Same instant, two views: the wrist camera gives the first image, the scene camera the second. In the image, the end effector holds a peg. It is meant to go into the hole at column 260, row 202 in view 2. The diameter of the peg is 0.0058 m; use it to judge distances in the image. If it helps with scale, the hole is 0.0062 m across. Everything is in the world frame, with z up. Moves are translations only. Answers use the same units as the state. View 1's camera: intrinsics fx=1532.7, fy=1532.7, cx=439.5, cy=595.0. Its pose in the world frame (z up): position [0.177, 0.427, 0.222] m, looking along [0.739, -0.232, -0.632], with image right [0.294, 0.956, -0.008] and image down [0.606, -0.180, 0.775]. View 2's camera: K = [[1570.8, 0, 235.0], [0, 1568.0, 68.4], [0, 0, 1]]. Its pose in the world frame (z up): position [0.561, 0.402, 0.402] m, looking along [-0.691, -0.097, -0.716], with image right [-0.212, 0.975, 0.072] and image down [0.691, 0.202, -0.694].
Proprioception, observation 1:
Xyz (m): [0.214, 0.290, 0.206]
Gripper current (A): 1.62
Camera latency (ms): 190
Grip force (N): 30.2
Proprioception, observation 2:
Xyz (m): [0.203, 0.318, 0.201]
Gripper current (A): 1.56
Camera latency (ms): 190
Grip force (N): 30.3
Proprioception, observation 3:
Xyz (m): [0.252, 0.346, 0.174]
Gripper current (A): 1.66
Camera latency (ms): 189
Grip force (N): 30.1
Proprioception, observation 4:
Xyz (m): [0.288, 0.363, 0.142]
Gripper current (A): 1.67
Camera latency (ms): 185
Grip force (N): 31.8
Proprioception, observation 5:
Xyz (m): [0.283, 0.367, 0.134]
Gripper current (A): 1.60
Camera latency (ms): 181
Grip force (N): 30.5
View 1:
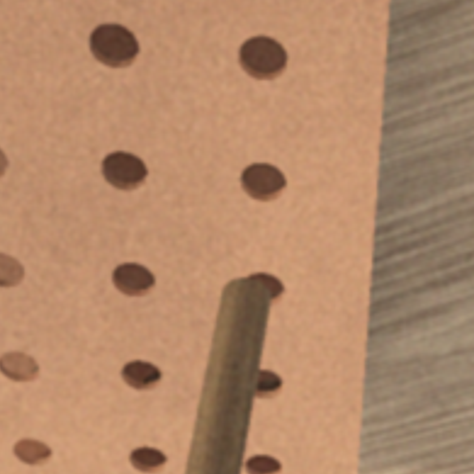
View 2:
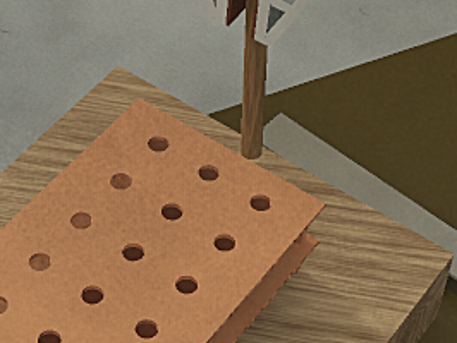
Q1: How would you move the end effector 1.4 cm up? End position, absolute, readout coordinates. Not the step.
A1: [0.283, 0.367, 0.148]

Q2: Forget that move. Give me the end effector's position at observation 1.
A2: [0.214, 0.290, 0.206]
